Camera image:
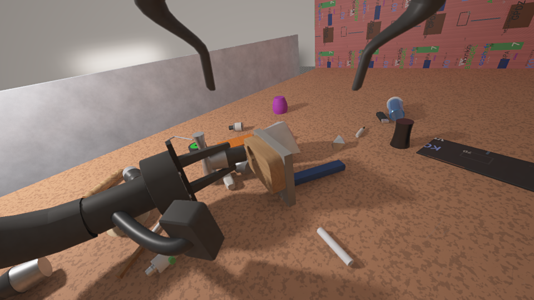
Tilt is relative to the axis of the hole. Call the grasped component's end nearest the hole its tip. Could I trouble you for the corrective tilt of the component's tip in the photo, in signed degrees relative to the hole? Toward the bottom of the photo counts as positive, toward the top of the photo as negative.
-6°
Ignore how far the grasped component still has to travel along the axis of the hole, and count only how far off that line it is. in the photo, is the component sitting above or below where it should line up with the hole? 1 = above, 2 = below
1
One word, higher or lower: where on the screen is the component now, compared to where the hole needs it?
higher
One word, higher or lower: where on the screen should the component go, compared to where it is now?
lower
